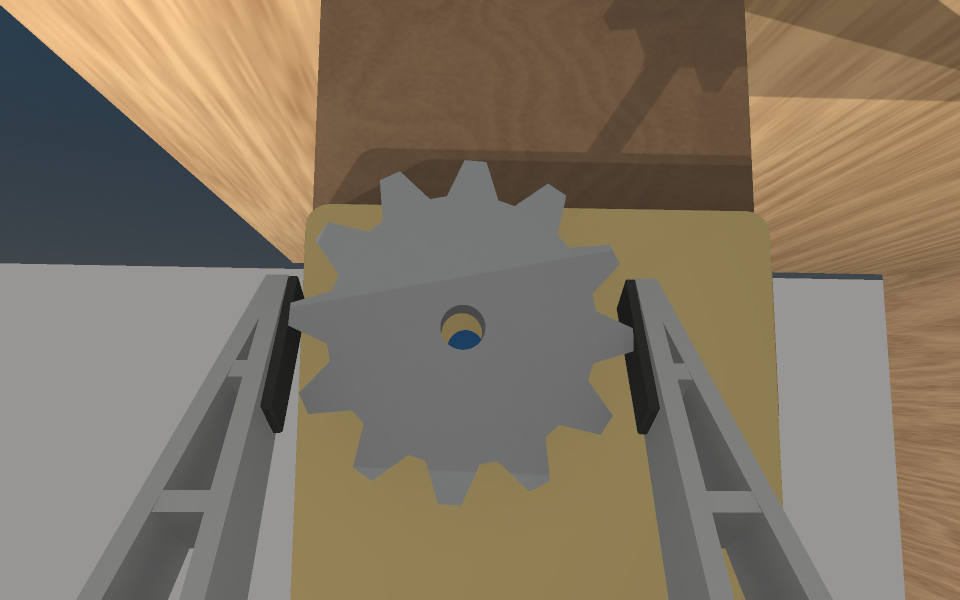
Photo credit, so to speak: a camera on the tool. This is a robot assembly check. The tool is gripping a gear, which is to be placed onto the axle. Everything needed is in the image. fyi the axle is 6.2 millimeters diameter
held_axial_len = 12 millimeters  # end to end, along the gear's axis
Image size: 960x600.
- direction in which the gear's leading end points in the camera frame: [-0.04, 0.13, 0.99]
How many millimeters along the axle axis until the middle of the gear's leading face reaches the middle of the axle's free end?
Hard to tell when looking along the axis: roughly 0 to 6 mm. A side view would help.
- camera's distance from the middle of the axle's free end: 11.1 cm
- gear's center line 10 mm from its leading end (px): (462, 328)
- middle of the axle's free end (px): (465, 347)
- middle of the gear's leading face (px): (461, 333)
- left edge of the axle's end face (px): (454, 347)
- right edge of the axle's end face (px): (476, 347)
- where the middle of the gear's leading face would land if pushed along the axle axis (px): (461, 333)
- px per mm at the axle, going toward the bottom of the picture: 6.0
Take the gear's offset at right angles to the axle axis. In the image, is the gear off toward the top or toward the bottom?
Top
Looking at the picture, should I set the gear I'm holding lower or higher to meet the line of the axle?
lower
